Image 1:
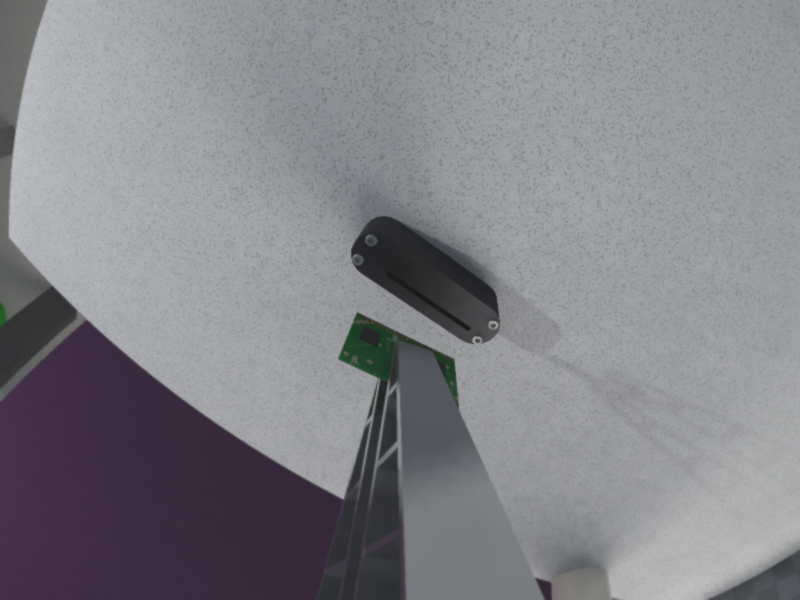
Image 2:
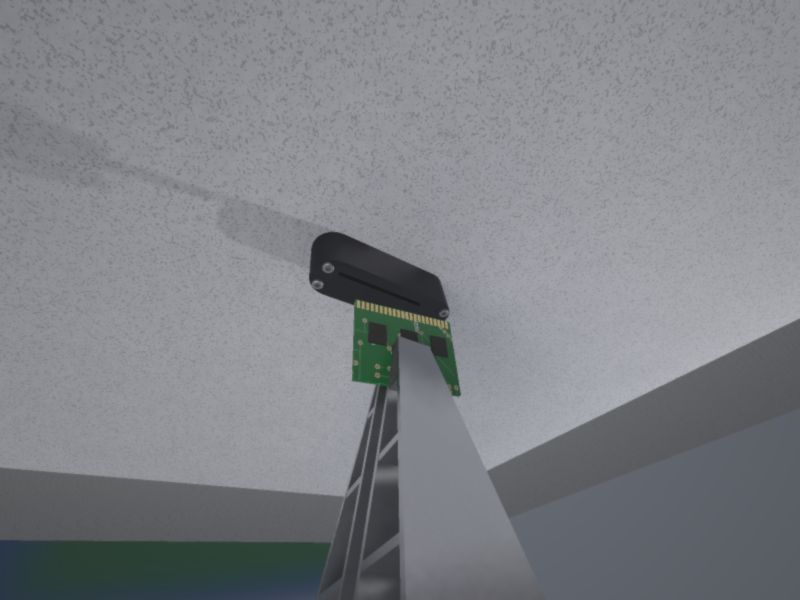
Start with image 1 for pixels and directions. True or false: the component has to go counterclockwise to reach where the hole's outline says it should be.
False.
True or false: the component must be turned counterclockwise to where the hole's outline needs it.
False
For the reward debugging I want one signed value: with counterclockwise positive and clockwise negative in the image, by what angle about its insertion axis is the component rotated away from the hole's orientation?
8.0°
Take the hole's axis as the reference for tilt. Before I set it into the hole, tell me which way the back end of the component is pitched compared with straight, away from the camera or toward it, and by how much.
Toward the camera by 8.7°
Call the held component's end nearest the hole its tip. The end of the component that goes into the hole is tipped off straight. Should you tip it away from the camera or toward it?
toward
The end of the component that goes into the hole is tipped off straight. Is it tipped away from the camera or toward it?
away
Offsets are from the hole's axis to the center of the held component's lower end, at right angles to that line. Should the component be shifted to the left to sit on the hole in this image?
No
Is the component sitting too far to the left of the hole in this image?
Yes
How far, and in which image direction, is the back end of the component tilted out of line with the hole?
3.2° to the right
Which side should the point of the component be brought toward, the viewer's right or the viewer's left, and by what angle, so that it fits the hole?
The viewer's right, 3.2°
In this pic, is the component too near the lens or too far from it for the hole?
Too far
